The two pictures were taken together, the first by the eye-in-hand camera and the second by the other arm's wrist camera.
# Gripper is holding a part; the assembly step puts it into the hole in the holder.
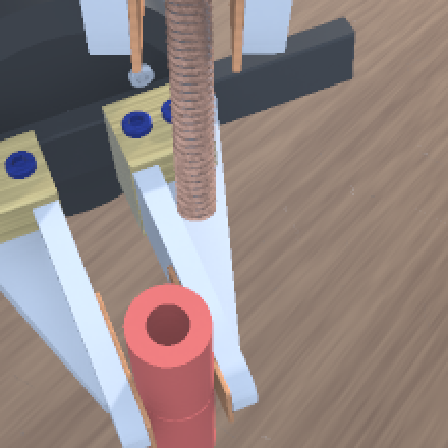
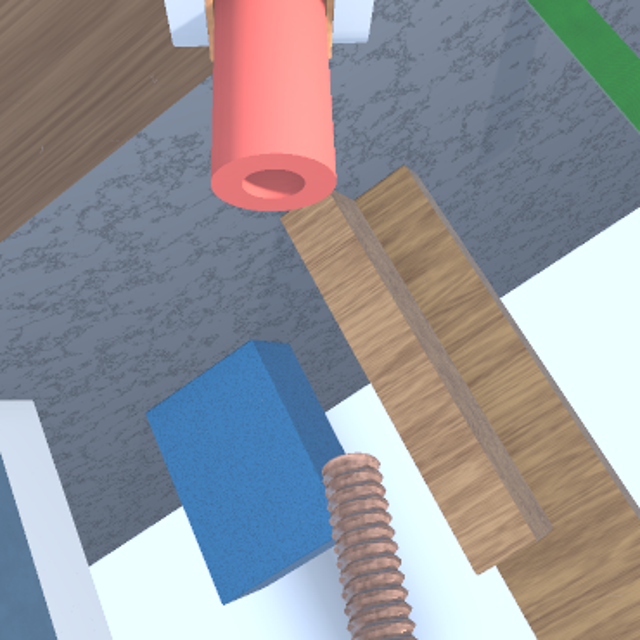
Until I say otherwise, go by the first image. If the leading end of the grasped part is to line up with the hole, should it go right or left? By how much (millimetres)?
5.1 mm left

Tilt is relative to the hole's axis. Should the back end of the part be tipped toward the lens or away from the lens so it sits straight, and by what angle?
Toward the lens, 16.9°

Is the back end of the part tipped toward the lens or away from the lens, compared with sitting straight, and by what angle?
Away from the lens, 16.9°

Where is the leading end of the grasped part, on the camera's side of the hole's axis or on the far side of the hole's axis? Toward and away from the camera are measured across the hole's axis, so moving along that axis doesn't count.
Far side

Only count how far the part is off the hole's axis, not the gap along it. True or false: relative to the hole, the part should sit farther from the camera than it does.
False

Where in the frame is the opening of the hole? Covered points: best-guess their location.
(168, 324)

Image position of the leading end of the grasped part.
(196, 208)

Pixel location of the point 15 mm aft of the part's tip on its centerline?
(192, 111)

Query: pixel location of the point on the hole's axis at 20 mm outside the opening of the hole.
(160, 263)

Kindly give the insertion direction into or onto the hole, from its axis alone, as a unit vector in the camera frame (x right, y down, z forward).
[0.05, 0.53, 0.85]

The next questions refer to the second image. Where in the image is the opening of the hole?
(273, 184)

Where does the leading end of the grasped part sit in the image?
(350, 465)

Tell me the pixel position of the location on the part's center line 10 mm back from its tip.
(375, 596)

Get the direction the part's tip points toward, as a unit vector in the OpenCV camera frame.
[-0.12, -0.67, 0.73]

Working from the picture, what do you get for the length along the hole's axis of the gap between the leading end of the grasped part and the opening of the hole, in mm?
27.2

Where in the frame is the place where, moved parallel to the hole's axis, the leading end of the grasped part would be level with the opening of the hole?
(331, 175)

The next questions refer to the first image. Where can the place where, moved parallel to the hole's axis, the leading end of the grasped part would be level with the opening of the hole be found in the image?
(201, 300)

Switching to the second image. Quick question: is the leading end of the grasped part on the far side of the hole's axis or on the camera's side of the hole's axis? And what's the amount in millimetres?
1.5 mm to the camera's side
